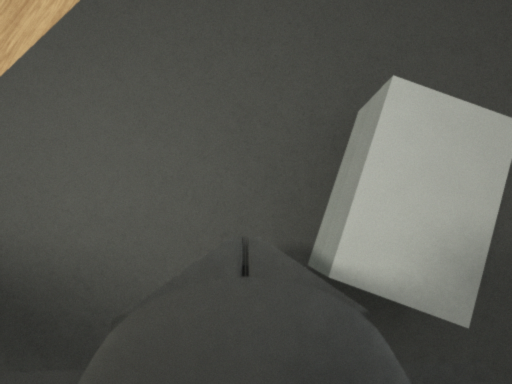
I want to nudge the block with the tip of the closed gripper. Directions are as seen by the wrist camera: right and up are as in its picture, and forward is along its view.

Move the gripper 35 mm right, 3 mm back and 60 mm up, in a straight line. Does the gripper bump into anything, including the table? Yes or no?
No

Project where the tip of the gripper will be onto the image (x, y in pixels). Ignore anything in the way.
[329, 99]

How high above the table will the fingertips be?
46 mm
